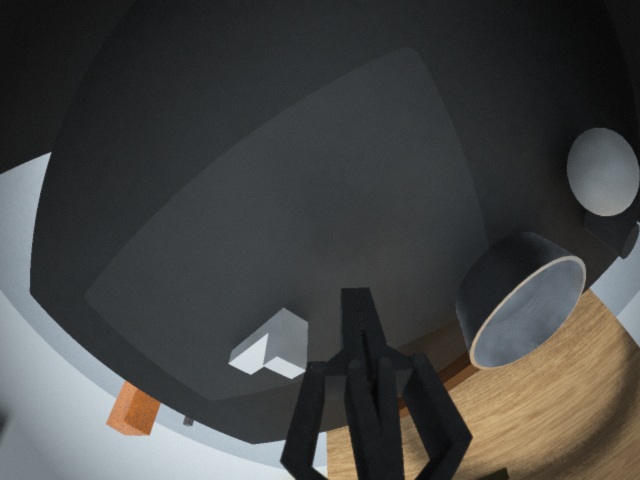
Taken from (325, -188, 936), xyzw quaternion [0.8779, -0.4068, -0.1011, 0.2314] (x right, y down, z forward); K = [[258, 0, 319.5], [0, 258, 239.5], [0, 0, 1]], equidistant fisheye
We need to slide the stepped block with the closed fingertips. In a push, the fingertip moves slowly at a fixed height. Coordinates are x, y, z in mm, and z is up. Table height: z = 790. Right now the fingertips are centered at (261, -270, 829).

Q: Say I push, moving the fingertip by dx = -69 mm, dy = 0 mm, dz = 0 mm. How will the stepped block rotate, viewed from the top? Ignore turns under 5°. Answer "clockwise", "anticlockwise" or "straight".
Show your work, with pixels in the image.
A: The push goes from (354, 303) to (285, 355).
In the image, it goes mostly left.
The center of mass is at (270, 346). Projected to the push's height, it's at (266, 370).
The push's line passes through the center of mass.
Pushing left, through the center of mass, slides it with almost no turn.
Answer: straight

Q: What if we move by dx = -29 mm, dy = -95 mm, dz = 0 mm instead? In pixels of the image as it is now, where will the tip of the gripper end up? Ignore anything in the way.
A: (408, 372)

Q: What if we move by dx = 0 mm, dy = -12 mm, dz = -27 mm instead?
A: (362, 283)
